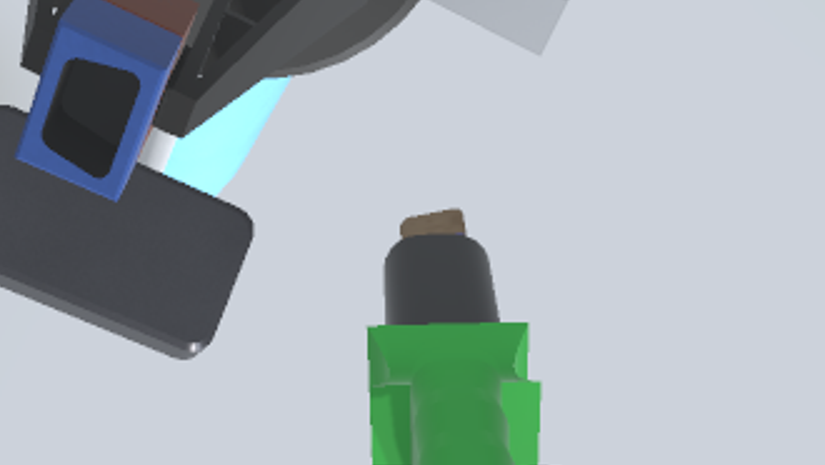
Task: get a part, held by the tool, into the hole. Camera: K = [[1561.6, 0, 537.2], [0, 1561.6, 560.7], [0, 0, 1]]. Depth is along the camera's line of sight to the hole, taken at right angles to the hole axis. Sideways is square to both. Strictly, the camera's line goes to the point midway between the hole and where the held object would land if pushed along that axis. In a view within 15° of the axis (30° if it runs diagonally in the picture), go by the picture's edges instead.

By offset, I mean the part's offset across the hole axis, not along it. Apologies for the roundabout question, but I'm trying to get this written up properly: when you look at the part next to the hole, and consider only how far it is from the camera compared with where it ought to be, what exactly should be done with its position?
Move it closer to the camera

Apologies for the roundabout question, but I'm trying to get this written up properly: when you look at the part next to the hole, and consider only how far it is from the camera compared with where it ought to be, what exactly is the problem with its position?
It's too far from the camera

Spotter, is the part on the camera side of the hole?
No

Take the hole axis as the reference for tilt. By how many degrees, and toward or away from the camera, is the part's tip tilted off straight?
2 degrees, toward the camera.

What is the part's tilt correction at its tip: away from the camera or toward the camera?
The tip needs 2° away from the camera.

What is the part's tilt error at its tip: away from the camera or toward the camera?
The tip is off by 2° toward the camera.

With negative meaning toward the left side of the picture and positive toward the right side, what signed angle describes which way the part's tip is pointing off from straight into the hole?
-5°

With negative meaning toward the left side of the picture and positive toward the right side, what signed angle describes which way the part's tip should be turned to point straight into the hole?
+5°

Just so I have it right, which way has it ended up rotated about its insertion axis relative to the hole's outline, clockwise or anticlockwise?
Anticlockwise

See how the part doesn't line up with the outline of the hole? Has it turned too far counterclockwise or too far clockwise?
counterclockwise

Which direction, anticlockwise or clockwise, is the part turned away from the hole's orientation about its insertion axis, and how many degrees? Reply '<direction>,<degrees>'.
anticlockwise,25

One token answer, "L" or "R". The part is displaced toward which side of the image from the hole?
R

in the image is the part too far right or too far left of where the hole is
too far right
